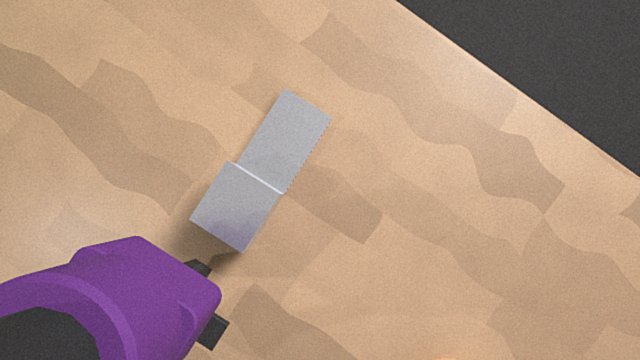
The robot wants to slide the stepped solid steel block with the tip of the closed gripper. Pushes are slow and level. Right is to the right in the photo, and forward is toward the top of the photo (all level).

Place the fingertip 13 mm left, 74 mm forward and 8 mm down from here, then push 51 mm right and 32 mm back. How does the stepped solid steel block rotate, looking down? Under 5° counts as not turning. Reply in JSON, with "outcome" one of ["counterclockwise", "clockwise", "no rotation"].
{"outcome": "counterclockwise"}
